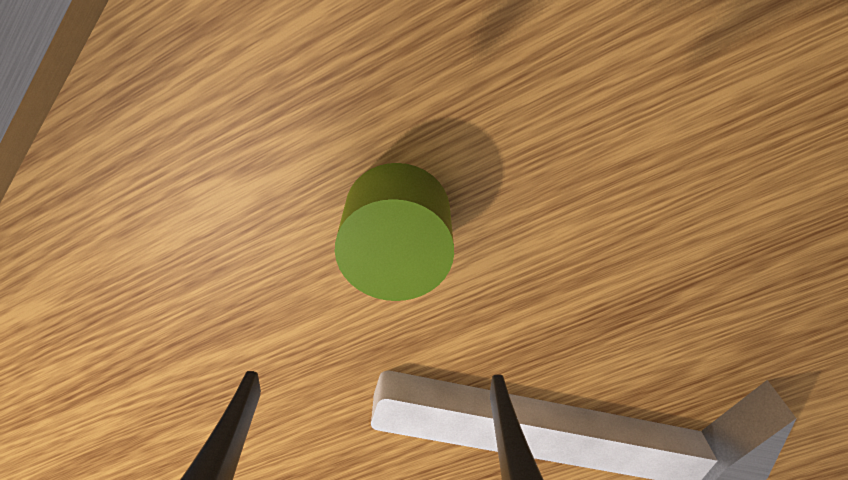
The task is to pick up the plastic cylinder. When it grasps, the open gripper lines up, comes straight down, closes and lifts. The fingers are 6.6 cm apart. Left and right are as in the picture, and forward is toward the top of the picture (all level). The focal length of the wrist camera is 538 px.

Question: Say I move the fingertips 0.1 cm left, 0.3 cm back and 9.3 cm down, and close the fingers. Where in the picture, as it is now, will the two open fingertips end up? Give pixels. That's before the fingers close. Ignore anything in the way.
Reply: [313, 230] and [464, 233]

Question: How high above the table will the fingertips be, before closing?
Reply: 2.1 cm

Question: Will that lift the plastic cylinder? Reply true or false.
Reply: true

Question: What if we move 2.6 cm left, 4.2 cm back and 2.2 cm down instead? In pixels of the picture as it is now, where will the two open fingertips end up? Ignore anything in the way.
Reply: [221, 422] and [404, 424]

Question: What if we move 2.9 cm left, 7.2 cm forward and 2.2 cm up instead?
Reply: [10, 184] and [373, 191]
